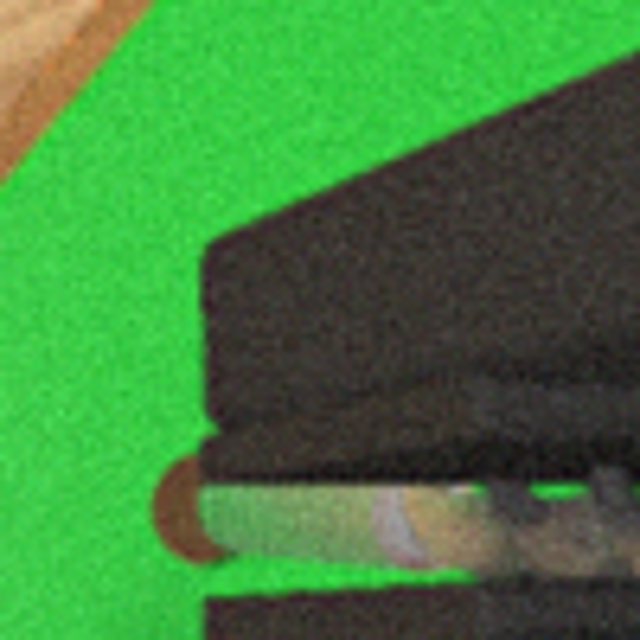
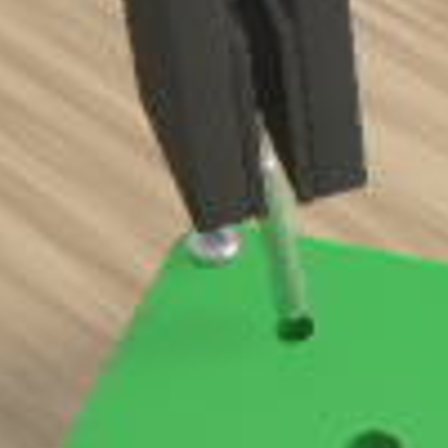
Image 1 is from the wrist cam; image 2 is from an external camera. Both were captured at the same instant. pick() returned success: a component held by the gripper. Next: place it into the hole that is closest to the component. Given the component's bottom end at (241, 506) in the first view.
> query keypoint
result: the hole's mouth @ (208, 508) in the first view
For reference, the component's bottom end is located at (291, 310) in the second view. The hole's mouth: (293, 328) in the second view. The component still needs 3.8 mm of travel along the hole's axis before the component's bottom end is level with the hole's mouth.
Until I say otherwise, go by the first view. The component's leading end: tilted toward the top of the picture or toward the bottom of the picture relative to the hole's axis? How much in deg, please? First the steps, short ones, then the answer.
Leading end at (241, 506)
30 mm back along its center line: (458, 519)
If it were straight, that would be at (438, 485)
The difference has a component of 33.8 px toward the bottom of the picture
At about 30.37 px/mm, that's 33.8 / 30.37 = 1.1 mm
Its back end leans asin(1.1 / 30) = 2° that way, so its leading end points toward the top of the picture
=> up, 2°
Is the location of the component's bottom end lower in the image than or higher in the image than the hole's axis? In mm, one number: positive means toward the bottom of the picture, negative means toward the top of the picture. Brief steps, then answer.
Leading end at (241, 506), hole at (208, 508)
Gap along the axis ≈ 3.8 mm
Pushed straight in, it lands at (222, 508)
Its miss has a component of 0.2 px toward the top of the picture
Scale that way ≈ 23.87 px/mm
Offset = 0.2 / 23.87 = 0.0 mm
=> 0.0
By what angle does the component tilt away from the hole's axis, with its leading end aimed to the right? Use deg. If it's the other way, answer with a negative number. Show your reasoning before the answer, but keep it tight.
Leading end at (241, 506)
30 mm back along its center line: (458, 519)
If it were straight, that would be at (438, 485)
The difference has a component of 20.4 px to the right
At about 29.26 px/mm, that's 20.4 / 29.26 = 0.7 mm
Its back end leans asin(0.7 / 30) = 1° that way, so its leading end points to the left
=> -1
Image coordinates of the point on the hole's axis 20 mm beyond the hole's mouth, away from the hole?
(322, 496)
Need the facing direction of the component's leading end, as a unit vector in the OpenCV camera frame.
[-0.33, -0.02, 0.94]
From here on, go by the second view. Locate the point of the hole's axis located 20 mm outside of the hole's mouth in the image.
(274, 212)
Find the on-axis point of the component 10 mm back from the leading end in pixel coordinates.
(279, 254)
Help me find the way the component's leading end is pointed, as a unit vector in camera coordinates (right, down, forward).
[0.02, 0.69, 0.72]
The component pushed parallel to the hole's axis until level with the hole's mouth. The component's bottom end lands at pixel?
(295, 331)
